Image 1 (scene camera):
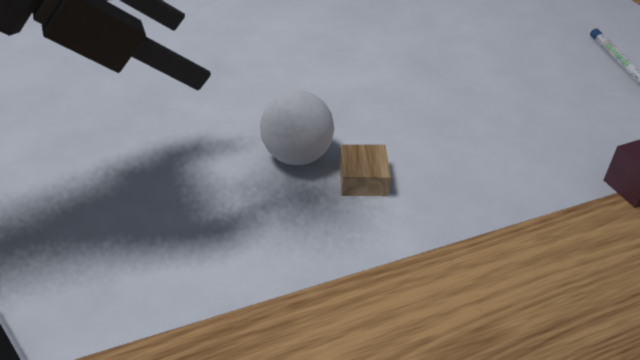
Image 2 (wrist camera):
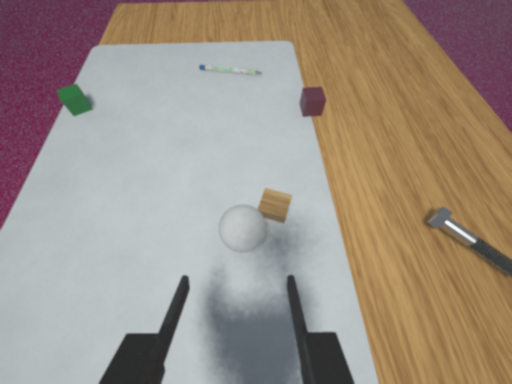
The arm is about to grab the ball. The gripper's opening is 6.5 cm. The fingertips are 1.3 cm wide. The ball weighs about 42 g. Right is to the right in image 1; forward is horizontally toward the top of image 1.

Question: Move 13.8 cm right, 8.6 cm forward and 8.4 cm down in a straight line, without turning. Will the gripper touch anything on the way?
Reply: No.
